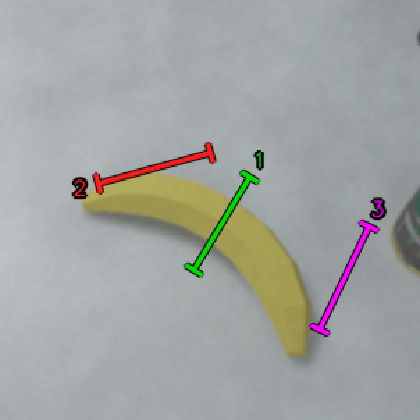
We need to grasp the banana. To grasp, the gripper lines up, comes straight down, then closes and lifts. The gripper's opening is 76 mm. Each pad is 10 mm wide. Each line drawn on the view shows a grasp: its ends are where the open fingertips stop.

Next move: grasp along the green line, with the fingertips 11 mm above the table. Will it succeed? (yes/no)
yes
